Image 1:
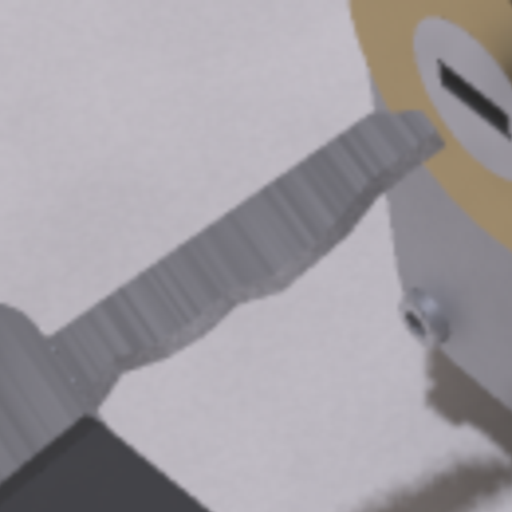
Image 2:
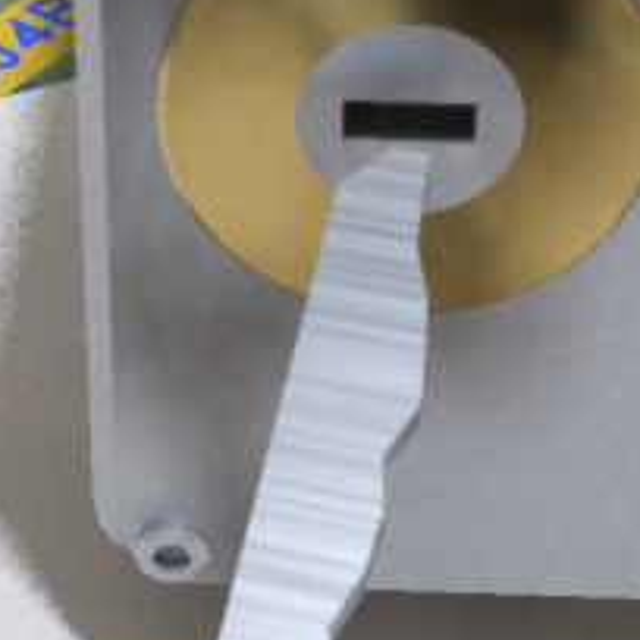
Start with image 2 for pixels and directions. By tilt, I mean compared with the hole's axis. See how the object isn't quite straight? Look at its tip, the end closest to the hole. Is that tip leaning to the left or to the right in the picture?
Right
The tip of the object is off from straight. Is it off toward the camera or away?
toward
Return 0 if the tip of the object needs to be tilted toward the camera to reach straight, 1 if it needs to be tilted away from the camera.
1
